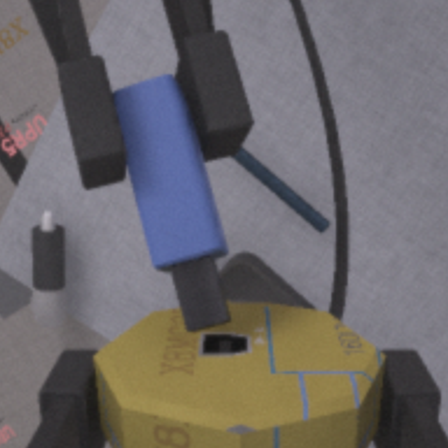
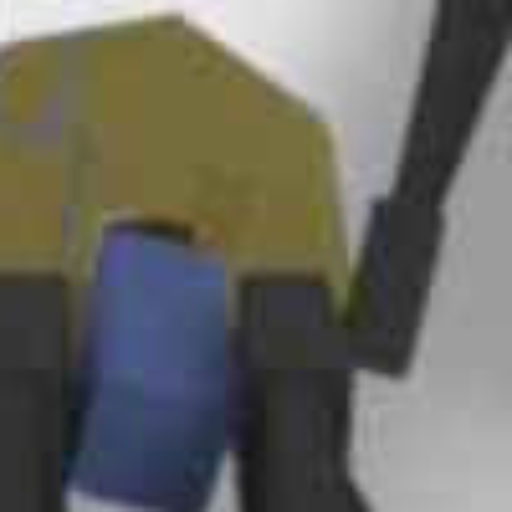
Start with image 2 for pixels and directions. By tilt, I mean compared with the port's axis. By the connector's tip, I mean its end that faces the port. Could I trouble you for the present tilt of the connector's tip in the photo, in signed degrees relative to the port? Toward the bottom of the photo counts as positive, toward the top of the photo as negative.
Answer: -27°
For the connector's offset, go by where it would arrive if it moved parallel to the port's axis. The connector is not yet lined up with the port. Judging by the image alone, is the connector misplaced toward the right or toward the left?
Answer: Toward the right
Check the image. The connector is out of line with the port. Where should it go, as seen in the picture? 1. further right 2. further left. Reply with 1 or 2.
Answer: 2
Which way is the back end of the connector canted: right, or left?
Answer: It's canted right.
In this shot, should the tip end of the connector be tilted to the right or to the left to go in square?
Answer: It should be tilted to the right.
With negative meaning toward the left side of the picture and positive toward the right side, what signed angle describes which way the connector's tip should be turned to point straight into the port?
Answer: +9°
